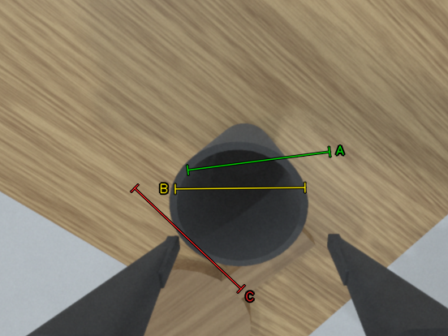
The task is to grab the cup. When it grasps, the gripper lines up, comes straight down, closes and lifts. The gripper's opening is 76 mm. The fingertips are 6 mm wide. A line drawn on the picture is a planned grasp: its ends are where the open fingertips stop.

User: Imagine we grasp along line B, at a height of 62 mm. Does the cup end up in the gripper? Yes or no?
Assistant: Yes
